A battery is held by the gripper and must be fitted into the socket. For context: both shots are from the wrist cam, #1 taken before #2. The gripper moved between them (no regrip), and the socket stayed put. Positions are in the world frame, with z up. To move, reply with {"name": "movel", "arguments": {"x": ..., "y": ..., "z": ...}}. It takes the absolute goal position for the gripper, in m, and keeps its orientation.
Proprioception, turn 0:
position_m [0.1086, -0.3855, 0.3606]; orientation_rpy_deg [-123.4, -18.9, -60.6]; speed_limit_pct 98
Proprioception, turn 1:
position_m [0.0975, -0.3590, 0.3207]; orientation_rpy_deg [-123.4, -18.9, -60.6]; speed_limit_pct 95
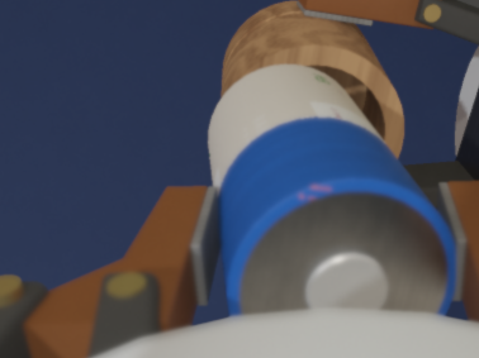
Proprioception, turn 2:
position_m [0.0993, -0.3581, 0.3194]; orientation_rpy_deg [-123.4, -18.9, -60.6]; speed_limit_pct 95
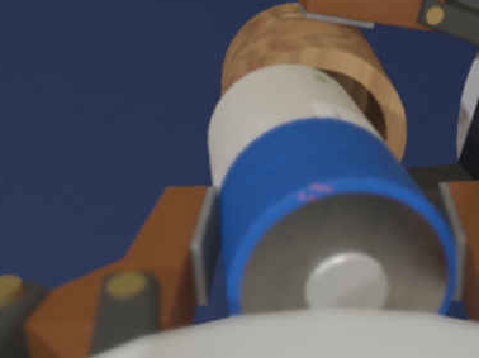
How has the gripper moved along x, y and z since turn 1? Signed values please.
[0.0018, 0.0009, -0.0013]
